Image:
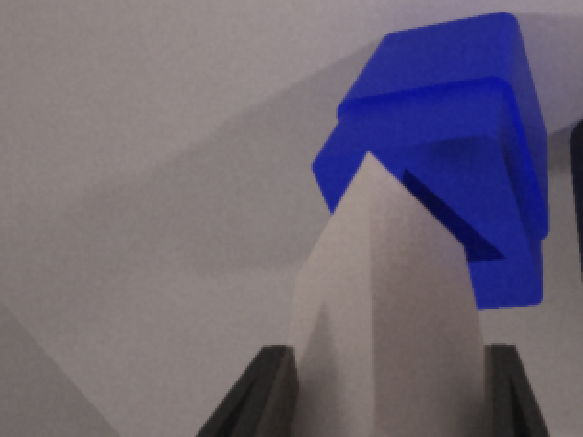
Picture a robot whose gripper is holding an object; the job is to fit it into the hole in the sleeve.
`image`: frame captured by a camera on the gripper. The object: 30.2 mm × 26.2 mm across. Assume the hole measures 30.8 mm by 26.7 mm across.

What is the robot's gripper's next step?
Swing the object's back end 19° left, pivoting on its leading end. Roll it 14° counterclockwise, as seen from its back end. Move the object 0.98 cm right and 1.56 cm farther from the camera. Then push it straight in.

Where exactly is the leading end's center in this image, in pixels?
[378, 228]

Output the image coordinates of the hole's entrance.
[429, 233]

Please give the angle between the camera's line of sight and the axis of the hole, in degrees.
48°

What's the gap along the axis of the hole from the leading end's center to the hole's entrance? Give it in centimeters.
1.60 cm

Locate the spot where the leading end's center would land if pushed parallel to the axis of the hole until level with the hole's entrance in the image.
[401, 165]
